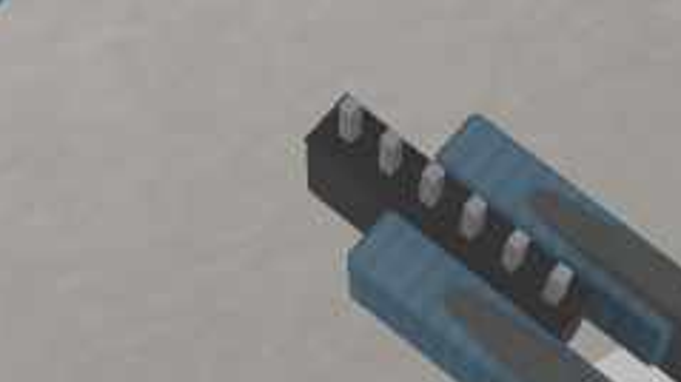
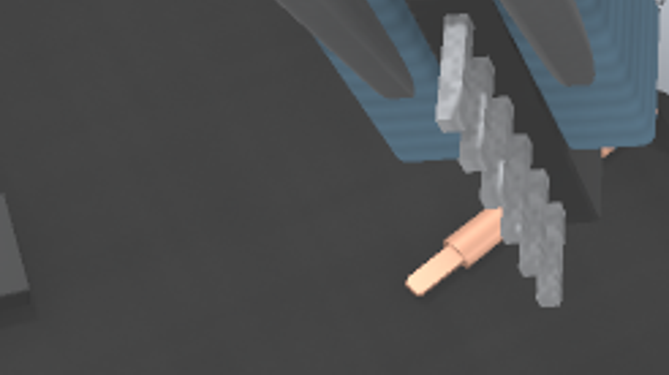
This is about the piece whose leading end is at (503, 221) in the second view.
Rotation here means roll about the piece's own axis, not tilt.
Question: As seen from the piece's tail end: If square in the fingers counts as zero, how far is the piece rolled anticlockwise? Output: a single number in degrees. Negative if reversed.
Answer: 0.0

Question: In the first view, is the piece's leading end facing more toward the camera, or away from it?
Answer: Toward
